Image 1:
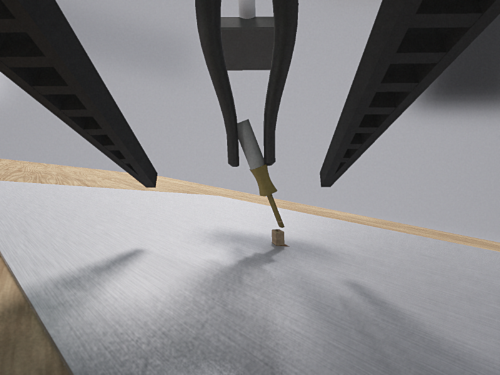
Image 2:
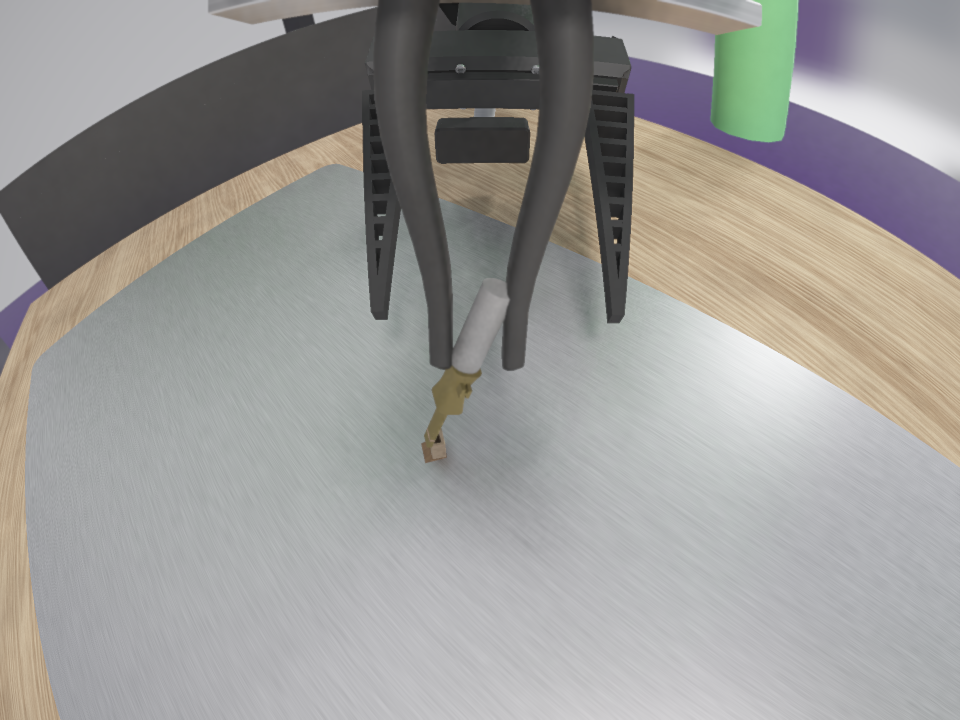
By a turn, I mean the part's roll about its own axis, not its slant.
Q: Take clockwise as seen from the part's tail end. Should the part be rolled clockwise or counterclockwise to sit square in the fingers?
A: clockwise
